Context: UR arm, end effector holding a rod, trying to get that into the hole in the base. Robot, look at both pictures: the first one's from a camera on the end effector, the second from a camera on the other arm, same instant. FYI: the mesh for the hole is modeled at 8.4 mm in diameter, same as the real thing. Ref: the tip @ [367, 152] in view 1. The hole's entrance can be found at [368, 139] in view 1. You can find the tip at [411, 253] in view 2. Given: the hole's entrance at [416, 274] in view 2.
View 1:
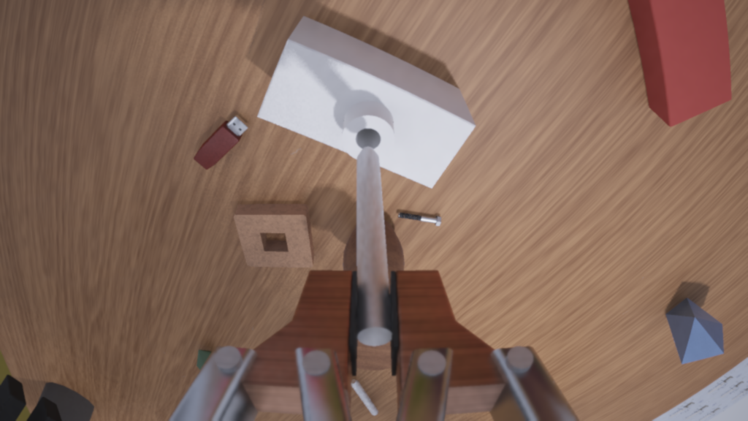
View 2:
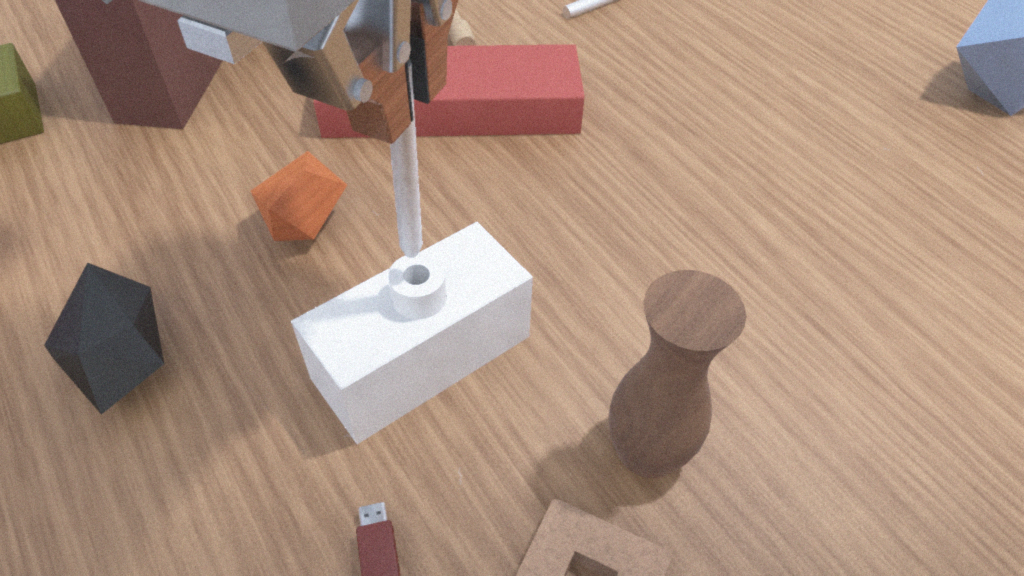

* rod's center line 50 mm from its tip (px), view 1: [372, 276]
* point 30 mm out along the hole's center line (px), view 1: [367, 194]
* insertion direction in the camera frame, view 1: [0.00, -0.63, 0.78]
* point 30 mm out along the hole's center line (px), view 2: [408, 205]
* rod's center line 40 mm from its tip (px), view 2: [403, 148]
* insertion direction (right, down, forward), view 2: [-0.02, 0.63, 0.78]
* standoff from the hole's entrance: 10 mm
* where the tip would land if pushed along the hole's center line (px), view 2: [414, 273]
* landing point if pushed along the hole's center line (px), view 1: [368, 137]
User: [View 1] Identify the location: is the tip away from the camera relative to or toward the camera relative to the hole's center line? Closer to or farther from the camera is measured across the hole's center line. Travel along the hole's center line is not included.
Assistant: toward
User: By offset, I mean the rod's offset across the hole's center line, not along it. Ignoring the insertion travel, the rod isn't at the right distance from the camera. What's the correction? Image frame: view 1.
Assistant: Move it farther from the camera.
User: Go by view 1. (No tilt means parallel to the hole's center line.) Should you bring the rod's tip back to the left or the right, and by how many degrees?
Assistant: The right, 2°
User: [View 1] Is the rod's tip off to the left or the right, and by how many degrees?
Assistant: The left, 2°
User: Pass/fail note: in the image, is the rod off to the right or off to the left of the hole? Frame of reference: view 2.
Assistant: Off to the left
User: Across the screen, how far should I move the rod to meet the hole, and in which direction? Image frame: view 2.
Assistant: 1 mm to the right
